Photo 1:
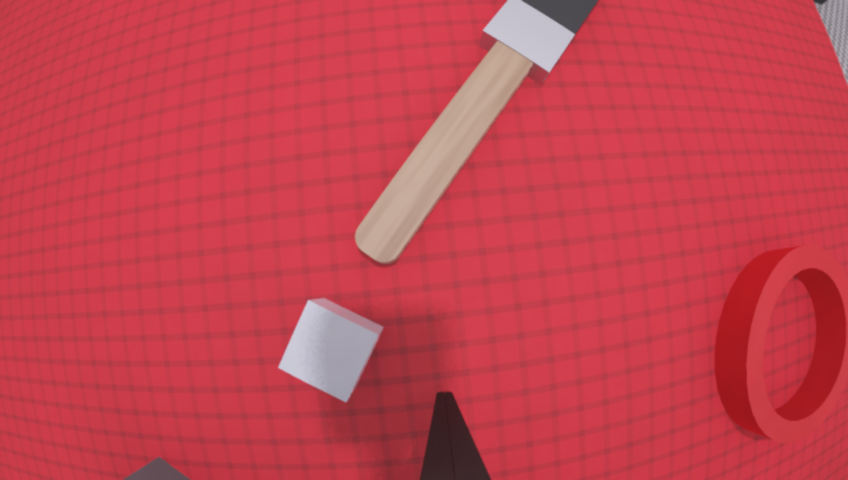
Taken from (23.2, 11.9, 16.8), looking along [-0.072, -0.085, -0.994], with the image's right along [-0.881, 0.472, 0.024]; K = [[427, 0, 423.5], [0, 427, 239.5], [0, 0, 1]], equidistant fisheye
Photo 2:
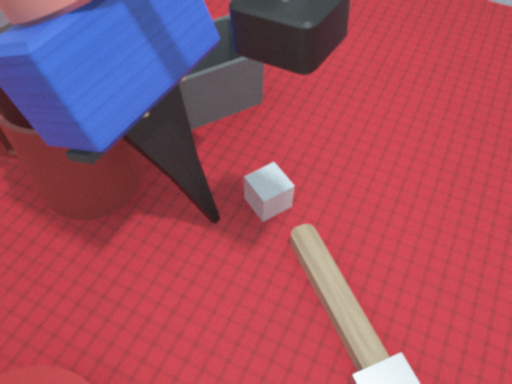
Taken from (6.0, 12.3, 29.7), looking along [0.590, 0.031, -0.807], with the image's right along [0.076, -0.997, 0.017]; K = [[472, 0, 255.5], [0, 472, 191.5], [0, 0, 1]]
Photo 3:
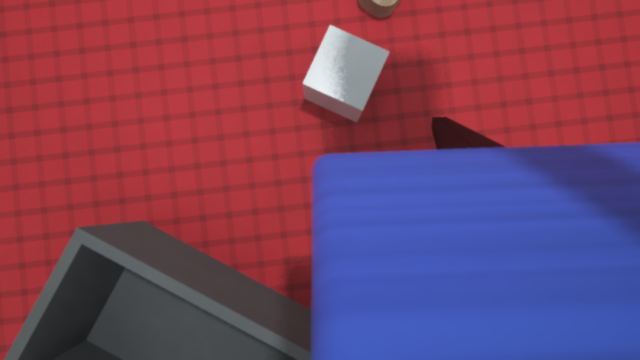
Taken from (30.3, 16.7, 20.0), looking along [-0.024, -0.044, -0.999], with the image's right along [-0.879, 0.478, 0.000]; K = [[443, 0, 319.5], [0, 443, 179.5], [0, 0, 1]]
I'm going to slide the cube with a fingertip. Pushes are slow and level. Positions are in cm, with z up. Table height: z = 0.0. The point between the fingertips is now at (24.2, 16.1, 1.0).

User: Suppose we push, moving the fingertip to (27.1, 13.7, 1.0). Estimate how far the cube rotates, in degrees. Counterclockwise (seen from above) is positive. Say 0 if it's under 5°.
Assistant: -20
